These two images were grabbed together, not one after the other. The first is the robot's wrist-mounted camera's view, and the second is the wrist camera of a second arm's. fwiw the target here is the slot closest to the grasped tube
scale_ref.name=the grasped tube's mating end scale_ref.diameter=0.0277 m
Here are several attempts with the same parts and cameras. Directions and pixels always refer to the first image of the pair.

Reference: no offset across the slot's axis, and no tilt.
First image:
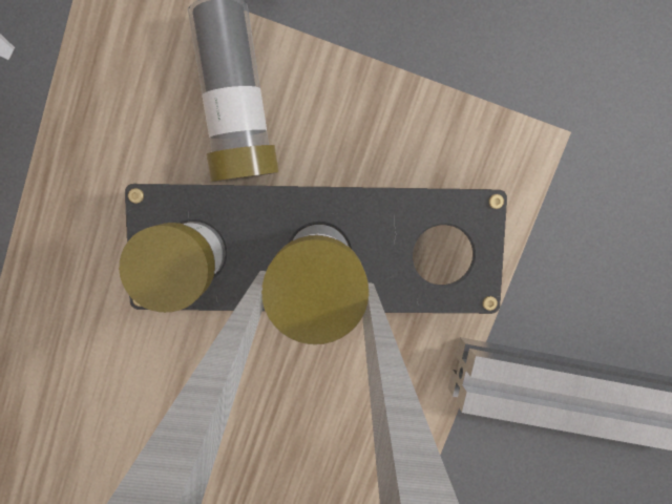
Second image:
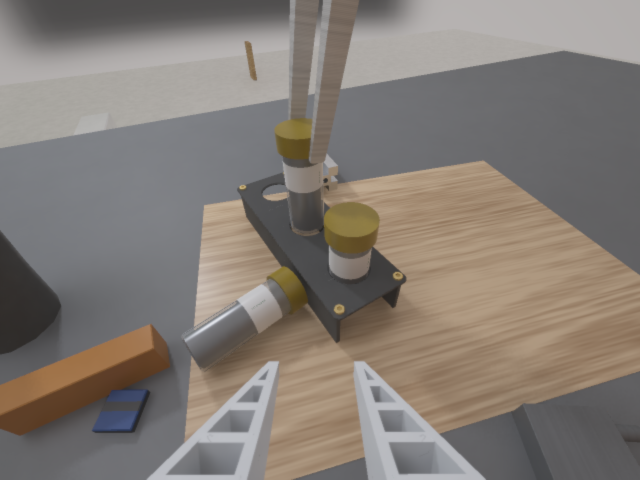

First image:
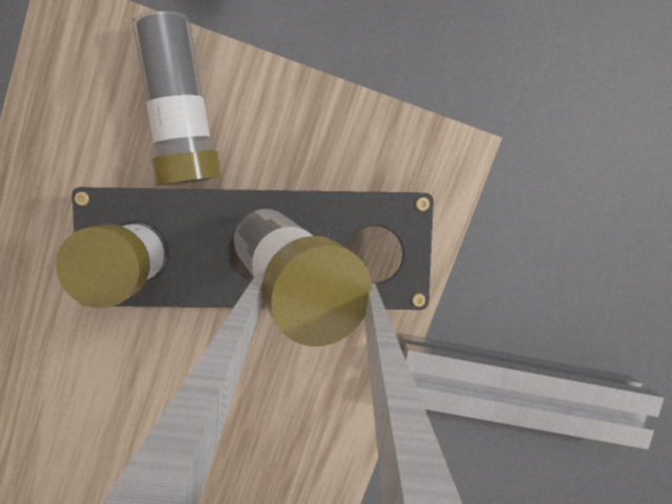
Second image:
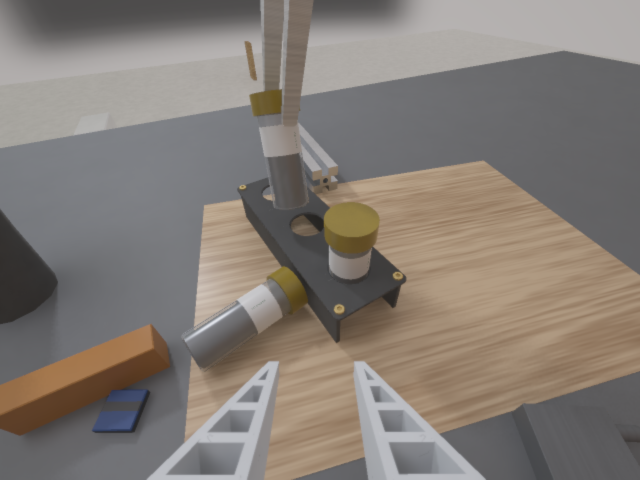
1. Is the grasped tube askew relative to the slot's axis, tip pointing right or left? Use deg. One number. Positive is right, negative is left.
-20
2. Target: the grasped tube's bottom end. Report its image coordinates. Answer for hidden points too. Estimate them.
(264, 238)
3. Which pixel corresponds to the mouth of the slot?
(256, 253)
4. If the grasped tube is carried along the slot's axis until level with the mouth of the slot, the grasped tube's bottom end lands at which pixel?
(269, 234)
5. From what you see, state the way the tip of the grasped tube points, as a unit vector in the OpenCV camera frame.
[-0.36, -0.25, 0.90]
